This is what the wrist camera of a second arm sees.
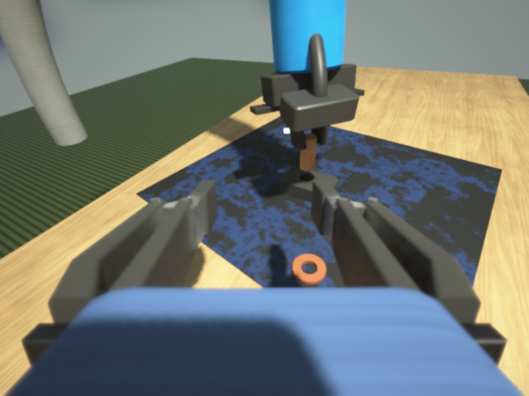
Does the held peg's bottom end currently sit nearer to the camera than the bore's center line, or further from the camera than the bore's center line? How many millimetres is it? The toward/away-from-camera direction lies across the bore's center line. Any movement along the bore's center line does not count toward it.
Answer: Hard to tell from this view: probably between 6.0 mm nearer and 4.0 mm further. A closer look or another angle would help.

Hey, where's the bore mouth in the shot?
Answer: [306, 177]

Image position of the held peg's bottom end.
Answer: [307, 167]

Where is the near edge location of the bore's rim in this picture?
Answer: [306, 181]

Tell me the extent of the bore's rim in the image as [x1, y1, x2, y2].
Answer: [299, 173, 314, 181]

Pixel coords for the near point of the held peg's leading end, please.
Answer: [306, 171]

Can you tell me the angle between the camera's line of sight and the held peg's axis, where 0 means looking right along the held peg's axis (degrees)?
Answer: 58

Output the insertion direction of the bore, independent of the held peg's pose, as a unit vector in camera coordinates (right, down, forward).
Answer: [0.05, 0.77, 0.63]

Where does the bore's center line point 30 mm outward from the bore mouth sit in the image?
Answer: [307, 157]

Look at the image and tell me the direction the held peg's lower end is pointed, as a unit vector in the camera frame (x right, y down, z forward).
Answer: [0.06, 0.78, 0.62]

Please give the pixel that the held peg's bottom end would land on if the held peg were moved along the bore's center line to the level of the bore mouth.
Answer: [306, 177]

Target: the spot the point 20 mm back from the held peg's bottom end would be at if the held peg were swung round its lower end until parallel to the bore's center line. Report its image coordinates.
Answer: [308, 153]
